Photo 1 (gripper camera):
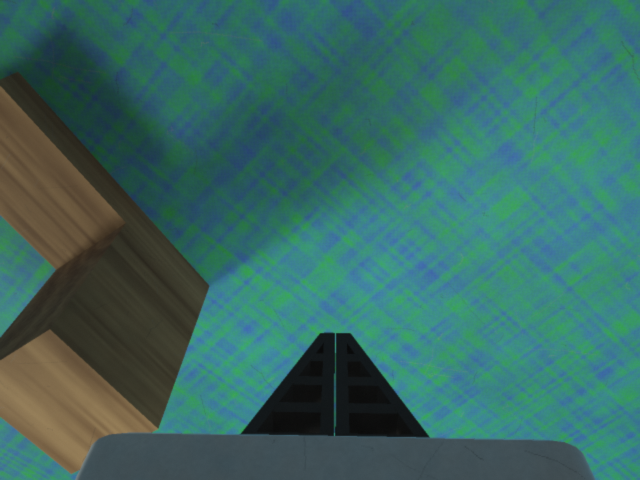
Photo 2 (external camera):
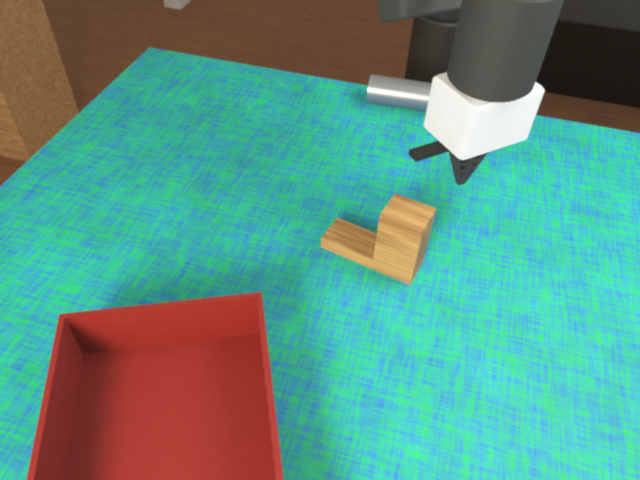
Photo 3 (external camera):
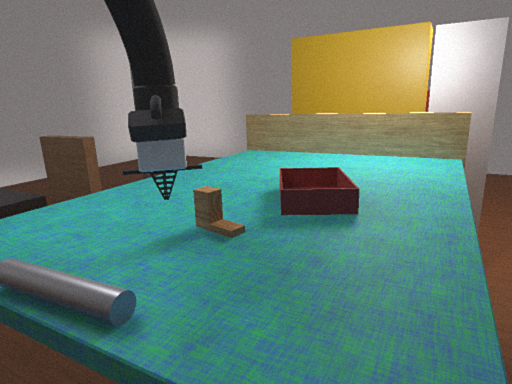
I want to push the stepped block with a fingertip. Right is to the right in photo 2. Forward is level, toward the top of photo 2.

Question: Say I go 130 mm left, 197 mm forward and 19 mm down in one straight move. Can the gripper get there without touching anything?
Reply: Yes
